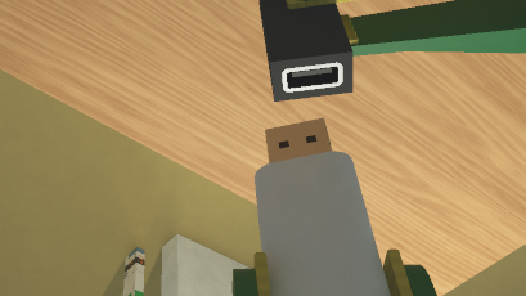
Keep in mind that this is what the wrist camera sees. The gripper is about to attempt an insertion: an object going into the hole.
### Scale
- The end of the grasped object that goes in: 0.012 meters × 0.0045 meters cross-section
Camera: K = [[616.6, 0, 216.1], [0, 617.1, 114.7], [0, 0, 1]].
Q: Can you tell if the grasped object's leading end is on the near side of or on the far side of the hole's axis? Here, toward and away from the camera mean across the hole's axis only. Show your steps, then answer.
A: Tip at [295, 131], hole at [312, 77]
Gap along the axis ≈ 27.4 mm
Pushed straight in, it lands at [281, 55]
Its miss has a component of 28.3 px to the near side
Scale that way ≈ 3.41 px/mm
Offset = 28.3 / 3.41 = 8.3 mm
=> near side
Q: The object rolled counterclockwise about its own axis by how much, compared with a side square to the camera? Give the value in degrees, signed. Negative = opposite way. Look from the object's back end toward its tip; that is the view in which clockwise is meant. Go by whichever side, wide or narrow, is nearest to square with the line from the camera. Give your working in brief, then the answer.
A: Across its tip, its midline runs from [266, 137] to [325, 125]
Square to the camera, that would run from [266, 136] to [325, 125]
So it's rolled about 2° counterclockwise
=> +2
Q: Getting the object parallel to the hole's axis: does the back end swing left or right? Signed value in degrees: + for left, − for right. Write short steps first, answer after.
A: Tip at [295, 131]
30 mm back along its center line: [318, 250]
If it were straight, that would be at [318, 250]
The difference has a component of 0.0 px left
At about 6.16 px/mm, that's 0.0 / 6.16 = 0.0 mm
Its back end leans asin(0.0 / 30) = 0° that way
=> 0
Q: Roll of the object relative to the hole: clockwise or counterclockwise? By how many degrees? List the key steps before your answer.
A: Across its tip, its midline runs from [266, 137] to [325, 125]
Matched to the hole, that would run from [266, 134] to [325, 127]
So it's rolled about 6° counterclockwise
=> counterclockwise, 6°
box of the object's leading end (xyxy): [264, 116, 326, 145]
